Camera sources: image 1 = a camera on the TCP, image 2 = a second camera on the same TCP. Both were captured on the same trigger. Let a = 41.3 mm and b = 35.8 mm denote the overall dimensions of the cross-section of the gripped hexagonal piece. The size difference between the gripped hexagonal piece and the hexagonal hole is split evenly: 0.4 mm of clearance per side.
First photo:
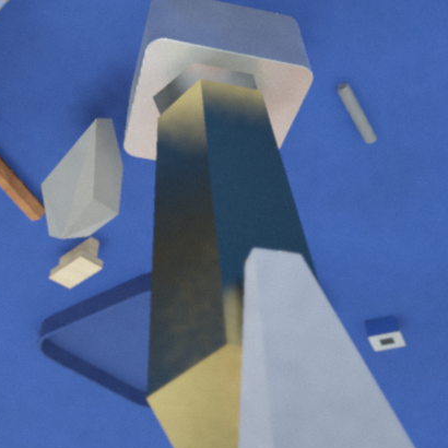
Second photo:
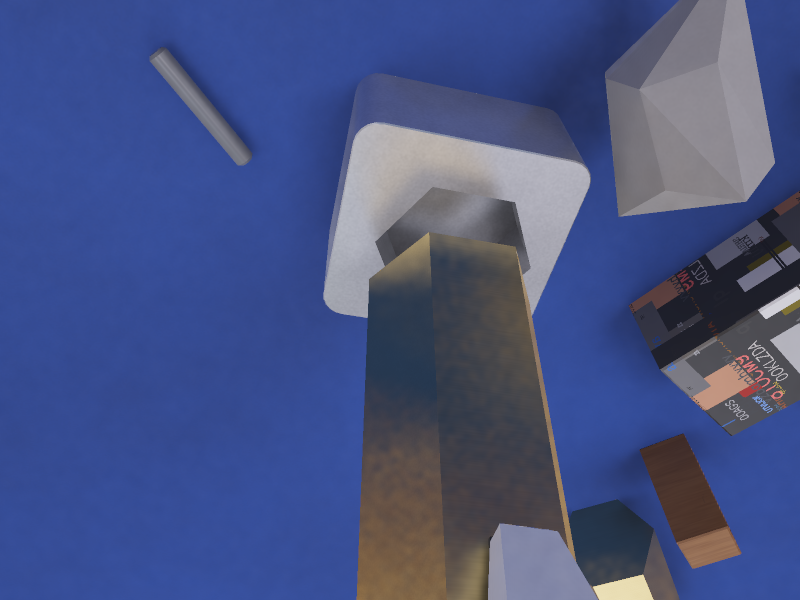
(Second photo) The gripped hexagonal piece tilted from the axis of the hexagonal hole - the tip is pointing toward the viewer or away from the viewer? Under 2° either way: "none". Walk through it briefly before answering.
Tip at (451, 291)
50 mm back along its center line: (464, 476)
If it were straight, that would be at (475, 451)
The difference has a component of 26.3 px away from the viewer
At about 3.28 px/mm, that's 26.3 / 3.28 = 8.0 mm
Its tail end leans asin(8.0 / 50) = 9° that way, so its tip points toward the viewer
Answer: Toward
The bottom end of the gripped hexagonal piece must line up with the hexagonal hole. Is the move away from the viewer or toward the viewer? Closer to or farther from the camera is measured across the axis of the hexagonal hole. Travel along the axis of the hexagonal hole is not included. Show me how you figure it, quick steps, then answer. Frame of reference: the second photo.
The second photo: tip at (451, 291), hexagonal hole at (454, 255)
The first photo: tip at (216, 129), hexagonal hole at (209, 107)
Let g be the gap along the axis, d the offset away from the second photo's camera, and s the offset to the right in the second photo
s ≈ -2.3 mm
In the second photo it looks 8.7 mm out along the axis: 0.57 g + 0.82 d + 0.01 s = 8.7
In the first photo it looks 7.5 mm out along the axis: 0.66 g - 0.75 d + 0.08 s = 7.5
Solving: g = 13.3 mm, d = 1.4 mm
Answer: Toward
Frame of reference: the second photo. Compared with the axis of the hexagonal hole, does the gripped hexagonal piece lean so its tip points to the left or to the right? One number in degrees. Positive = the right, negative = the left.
3
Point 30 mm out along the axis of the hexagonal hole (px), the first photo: (212, 170)
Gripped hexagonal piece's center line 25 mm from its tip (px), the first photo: (223, 176)
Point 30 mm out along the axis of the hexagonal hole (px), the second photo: (467, 329)
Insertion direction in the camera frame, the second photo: [-0.03, -0.61, 0.79]
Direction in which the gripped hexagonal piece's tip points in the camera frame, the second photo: [0.00, -0.74, 0.67]
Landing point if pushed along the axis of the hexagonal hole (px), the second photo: (446, 261)
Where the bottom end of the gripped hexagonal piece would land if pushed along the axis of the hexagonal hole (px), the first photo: (215, 103)
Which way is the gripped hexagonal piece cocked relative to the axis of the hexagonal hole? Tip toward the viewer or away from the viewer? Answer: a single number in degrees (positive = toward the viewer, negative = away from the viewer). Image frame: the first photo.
-10
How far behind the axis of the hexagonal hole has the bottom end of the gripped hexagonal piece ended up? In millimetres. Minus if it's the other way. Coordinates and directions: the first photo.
-1.7
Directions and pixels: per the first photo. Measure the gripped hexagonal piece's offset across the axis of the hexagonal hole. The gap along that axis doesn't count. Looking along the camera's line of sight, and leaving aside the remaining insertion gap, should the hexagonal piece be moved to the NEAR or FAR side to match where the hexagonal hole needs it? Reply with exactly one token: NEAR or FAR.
FAR
